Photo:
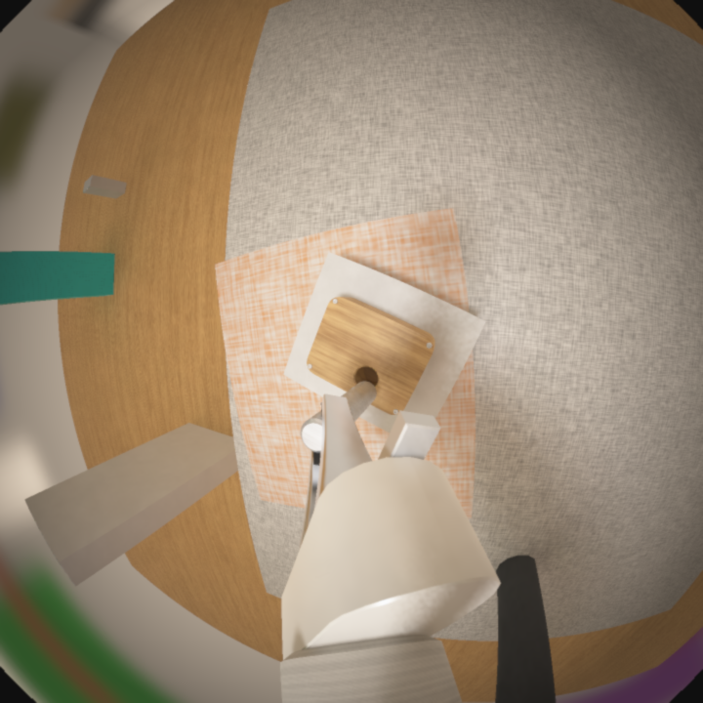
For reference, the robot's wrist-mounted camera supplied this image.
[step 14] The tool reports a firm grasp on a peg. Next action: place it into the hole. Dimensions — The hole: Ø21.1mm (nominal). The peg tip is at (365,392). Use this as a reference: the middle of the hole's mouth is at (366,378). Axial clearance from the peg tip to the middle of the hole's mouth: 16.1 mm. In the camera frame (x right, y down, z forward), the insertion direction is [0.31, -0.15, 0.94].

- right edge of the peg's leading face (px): (374,392)
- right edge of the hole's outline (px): (377,379)
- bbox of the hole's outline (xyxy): [354, 366, 377, 390]
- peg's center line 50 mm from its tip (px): (346,409)
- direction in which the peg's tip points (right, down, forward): [0.29, -0.09, 0.95]
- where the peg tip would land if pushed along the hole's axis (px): (370,386)

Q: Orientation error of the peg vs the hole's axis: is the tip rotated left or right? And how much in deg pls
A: left, 1.4°

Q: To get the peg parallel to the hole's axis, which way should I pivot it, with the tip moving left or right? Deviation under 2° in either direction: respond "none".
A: none

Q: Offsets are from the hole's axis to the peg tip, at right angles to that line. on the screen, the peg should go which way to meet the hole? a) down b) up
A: b

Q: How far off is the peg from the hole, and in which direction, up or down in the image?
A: 7.0 mm down

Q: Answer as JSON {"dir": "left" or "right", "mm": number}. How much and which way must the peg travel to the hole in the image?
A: {"dir": "left", "mm": 4.5}

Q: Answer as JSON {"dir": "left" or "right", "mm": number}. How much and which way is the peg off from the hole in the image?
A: {"dir": "right", "mm": 4.5}

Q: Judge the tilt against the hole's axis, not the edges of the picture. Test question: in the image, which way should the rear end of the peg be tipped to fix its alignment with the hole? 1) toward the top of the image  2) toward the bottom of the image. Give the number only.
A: 2

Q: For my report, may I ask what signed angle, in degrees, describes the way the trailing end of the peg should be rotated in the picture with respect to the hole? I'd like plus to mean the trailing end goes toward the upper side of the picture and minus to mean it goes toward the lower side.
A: -3.6°
